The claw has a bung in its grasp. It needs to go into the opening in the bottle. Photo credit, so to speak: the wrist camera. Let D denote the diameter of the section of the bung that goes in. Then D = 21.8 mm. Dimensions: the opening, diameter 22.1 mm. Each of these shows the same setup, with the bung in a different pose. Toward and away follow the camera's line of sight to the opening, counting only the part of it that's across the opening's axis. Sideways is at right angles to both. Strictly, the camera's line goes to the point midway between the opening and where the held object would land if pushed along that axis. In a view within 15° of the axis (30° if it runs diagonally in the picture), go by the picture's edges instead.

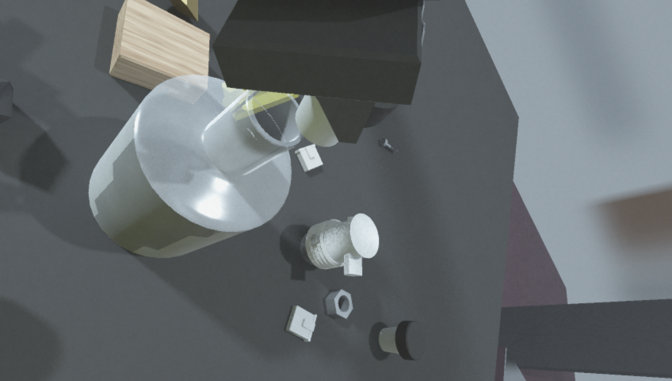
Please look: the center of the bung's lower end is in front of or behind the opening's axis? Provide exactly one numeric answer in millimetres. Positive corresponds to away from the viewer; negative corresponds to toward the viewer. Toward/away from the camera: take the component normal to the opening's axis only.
6.5
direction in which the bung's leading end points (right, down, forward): [-0.49, 0.40, 0.77]
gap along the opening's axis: 8.2 mm

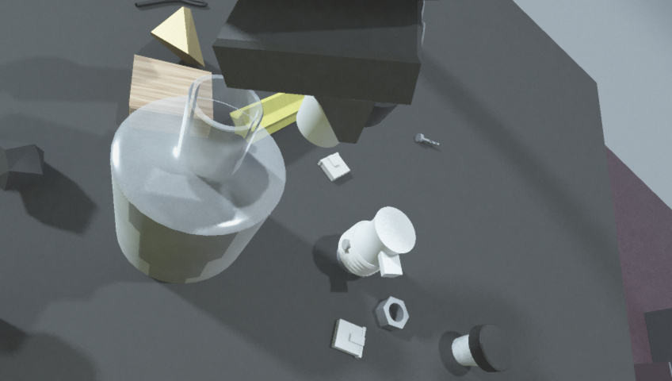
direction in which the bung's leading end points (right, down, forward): [-0.46, 0.42, 0.78]
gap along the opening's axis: 8.3 mm

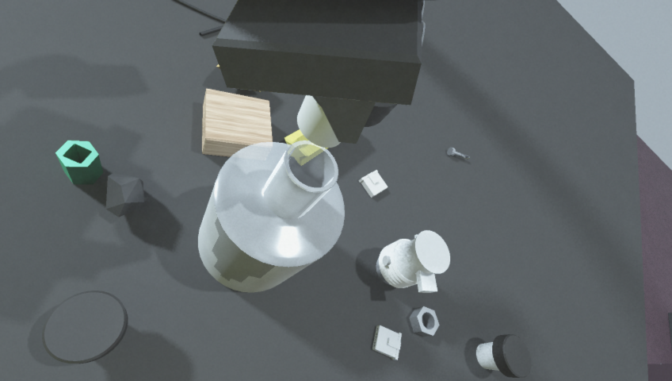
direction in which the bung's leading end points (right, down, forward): [-0.44, 0.42, 0.79]
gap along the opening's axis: 25.5 mm

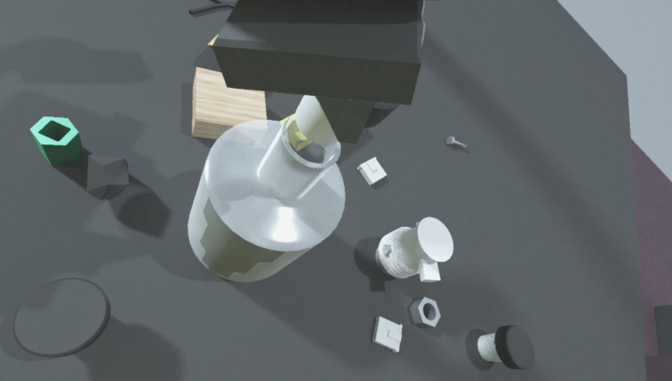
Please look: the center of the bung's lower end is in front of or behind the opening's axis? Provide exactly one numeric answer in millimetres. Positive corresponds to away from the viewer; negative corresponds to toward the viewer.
-2.3
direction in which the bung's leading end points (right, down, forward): [-0.49, 0.38, 0.78]
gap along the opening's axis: 11.8 mm
